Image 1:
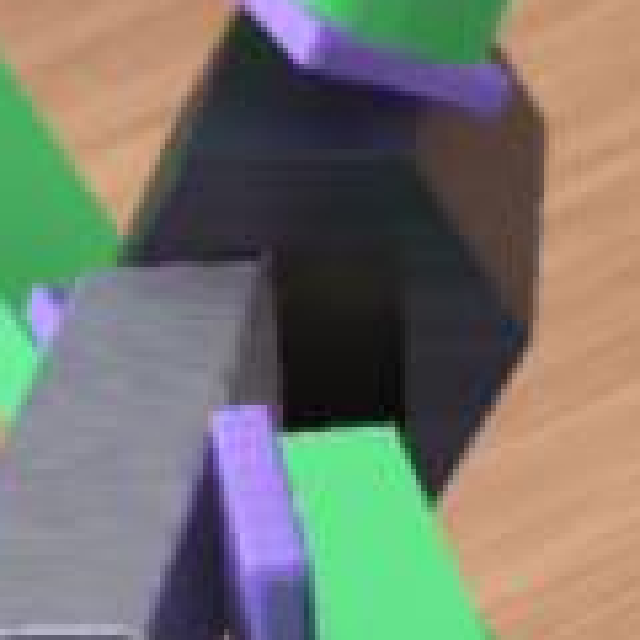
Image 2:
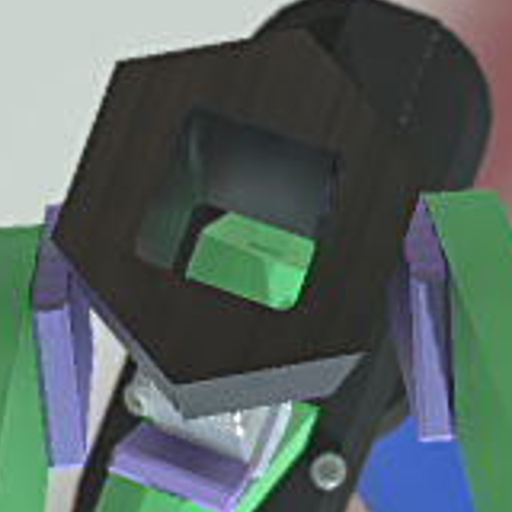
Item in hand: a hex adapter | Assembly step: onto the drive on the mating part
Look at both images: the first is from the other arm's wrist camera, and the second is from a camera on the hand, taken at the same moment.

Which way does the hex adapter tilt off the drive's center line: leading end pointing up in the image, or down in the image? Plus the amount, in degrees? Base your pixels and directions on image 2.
1° up
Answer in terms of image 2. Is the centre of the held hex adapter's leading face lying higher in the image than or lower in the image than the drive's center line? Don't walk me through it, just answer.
Higher
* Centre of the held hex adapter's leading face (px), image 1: (303, 344)
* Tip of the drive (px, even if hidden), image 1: (185, 349)
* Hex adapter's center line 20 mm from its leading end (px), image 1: (332, 227)
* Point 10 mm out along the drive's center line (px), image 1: (207, 291)
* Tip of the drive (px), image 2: (208, 354)
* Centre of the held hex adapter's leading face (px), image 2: (235, 282)
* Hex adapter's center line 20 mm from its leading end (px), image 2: (237, 249)
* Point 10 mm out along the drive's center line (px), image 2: (205, 341)
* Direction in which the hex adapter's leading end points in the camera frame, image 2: [0.00, 0.12, 0.99]
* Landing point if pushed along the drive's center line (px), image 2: (235, 282)
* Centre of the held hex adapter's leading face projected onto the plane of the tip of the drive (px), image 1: (303, 347)
